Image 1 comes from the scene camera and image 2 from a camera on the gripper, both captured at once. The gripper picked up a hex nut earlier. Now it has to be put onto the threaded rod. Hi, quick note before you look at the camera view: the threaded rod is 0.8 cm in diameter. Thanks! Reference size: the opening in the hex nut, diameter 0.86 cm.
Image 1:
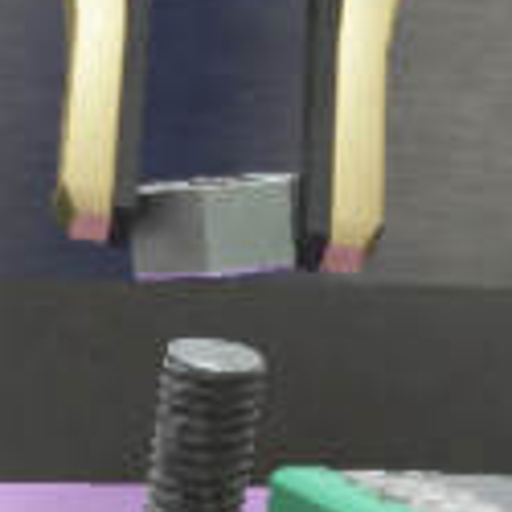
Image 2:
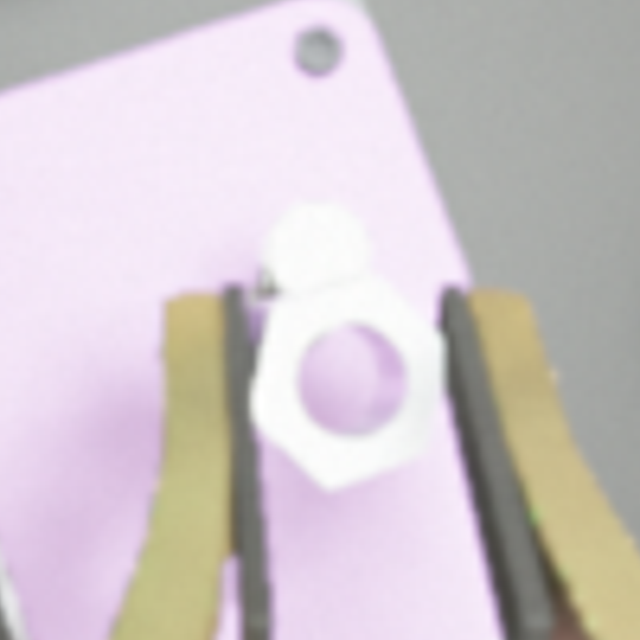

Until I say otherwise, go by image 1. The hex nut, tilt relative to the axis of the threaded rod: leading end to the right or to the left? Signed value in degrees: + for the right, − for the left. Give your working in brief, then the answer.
Leading end at x=220, y=269
10 mm back along its center line: x=209, y=142
If it were straight, that would be at x=238, y=146
The difference has a component of 29.0 px to the left
At about 12.58 px/mm, that's 29.0 / 12.58 = 2.3 mm
Its rear end leans asin(2.3 / 10) = 13° that way, so its leading end points to the right
=> 13
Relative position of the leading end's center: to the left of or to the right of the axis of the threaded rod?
Left
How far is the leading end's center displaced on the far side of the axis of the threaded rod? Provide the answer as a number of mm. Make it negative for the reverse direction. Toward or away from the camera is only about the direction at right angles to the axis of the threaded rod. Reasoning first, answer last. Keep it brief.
Image 1: leading end at x=220, y=269, threaded rod at x=216, y=352
Image 2: leading end at x=320, y=377, threaded rod at x=319, y=250
Let g be the gap along the axis, d the offset away from image 1's camera, and s the offset to the right in image 1
s ≈ -0.6 mm
In image 1 it looks 6.5 mm out along the axis: 0.96 g + 0.27 d = 6.5
In image 2 it looks -8.3 mm out along the axis: 0.25 g - 0.92 d - 0.31 s = -8.3
Solving: g = 3.9 mm, d = 10.3 mm
=> 10.3
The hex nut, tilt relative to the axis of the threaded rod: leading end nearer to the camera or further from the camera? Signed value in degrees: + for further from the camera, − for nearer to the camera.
-10
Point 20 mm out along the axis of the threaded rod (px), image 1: x=252, y=99
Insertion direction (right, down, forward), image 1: [-0.13, 0.98, 0.13]
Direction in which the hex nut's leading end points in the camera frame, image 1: [0.08, 0.99, -0.07]
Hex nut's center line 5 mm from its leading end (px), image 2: x=343, y=379
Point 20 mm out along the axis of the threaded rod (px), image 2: x=351, y=177
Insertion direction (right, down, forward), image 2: [0.00, 0.16, 0.99]
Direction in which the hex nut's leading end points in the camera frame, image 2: [-0.21, -0.04, 0.98]
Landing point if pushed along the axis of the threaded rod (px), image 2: x=314, y=385
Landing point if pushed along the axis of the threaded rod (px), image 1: x=213, y=316
